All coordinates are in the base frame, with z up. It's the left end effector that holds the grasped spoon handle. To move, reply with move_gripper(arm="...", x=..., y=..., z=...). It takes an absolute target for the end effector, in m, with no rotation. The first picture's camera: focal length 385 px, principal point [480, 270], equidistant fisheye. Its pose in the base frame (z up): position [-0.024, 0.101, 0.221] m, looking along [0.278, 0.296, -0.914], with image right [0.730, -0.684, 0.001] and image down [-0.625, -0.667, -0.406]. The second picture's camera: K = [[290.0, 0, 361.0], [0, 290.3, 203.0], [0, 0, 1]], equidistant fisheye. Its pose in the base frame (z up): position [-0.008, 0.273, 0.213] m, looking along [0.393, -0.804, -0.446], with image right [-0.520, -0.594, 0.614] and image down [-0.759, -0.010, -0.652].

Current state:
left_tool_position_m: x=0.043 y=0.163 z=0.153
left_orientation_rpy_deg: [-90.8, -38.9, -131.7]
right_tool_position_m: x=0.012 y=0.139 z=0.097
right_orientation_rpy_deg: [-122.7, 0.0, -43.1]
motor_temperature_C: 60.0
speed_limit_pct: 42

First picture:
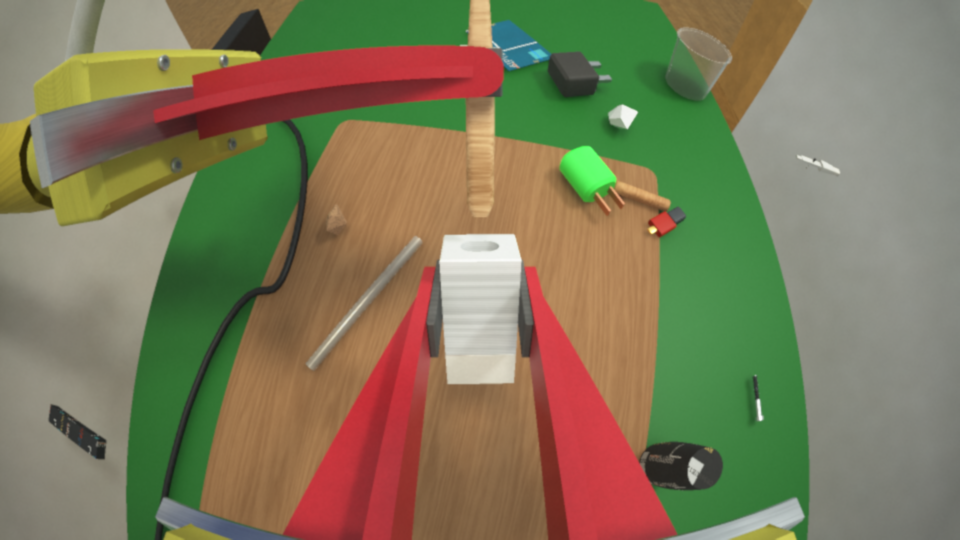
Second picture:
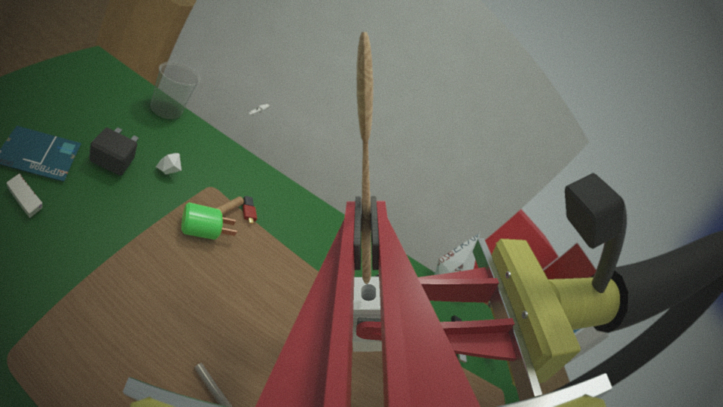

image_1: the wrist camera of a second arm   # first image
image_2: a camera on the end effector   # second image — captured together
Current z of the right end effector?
0.097 m

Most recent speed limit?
42%

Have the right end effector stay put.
move_gripper(arm="right", x=0.012, y=0.139, z=0.097)

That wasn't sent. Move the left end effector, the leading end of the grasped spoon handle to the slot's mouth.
move_gripper(arm="left", x=0.038, y=0.158, z=0.146)
